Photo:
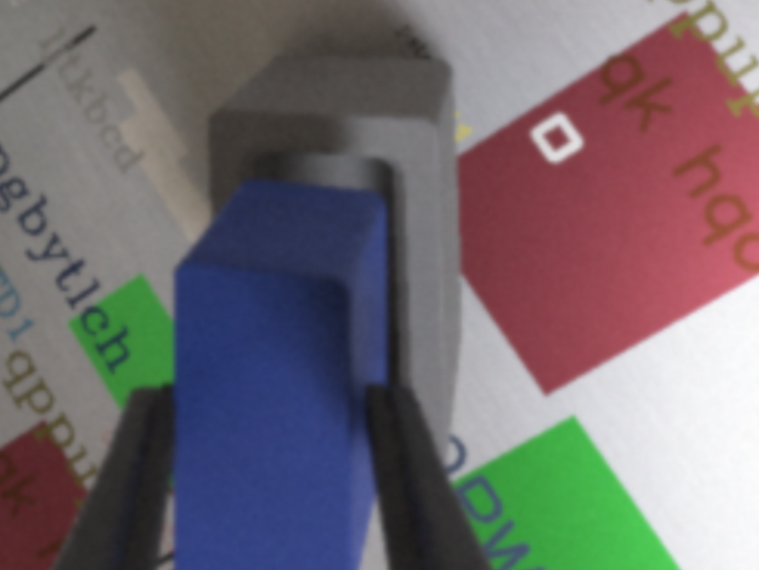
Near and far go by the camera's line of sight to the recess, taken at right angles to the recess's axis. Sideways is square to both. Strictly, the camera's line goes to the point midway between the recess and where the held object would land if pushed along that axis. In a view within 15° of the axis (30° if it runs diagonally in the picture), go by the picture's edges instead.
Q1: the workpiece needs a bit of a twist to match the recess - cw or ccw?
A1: ccw
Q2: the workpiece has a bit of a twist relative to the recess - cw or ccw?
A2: cw
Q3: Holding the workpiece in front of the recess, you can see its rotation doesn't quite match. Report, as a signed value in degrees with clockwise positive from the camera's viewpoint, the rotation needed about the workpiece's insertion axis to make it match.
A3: -2 degrees
